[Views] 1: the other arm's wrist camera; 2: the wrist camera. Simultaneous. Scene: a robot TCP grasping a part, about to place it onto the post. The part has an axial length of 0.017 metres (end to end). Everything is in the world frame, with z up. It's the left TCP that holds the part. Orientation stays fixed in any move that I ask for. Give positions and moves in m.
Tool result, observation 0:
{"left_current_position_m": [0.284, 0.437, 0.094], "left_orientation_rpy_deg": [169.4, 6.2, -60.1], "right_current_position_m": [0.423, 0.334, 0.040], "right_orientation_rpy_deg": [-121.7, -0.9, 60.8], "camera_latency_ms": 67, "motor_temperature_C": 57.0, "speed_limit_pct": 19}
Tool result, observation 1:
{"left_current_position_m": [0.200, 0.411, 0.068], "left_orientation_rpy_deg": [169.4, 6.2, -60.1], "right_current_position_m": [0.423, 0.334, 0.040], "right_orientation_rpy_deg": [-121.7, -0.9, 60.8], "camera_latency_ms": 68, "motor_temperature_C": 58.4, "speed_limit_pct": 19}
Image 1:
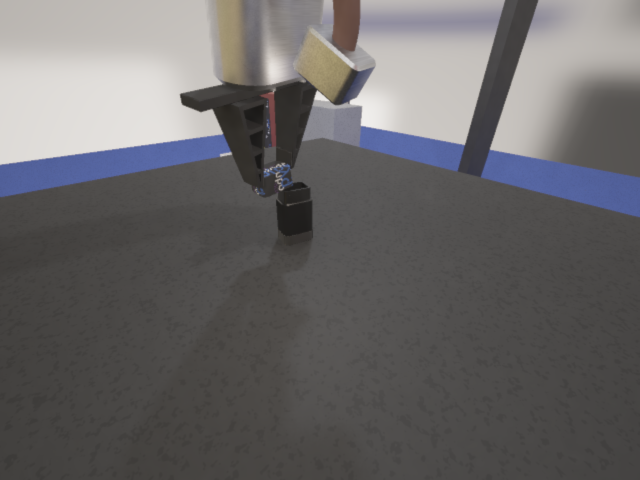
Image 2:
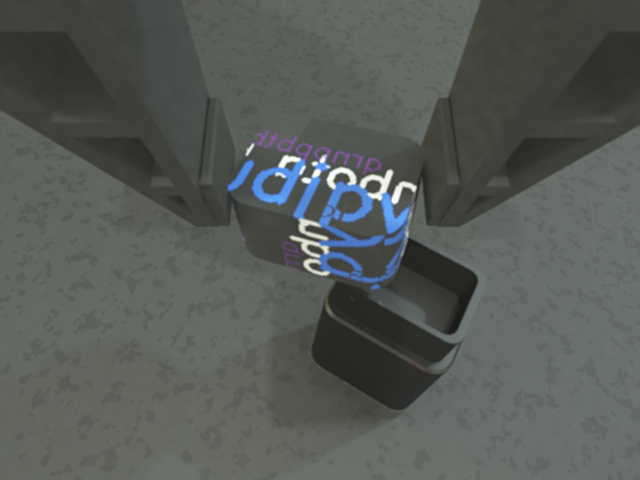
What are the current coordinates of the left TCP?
[0.200, 0.411, 0.068]

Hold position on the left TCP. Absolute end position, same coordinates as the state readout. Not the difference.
[0.200, 0.411, 0.068]

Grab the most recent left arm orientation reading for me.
[169.4, 6.2, -60.1]
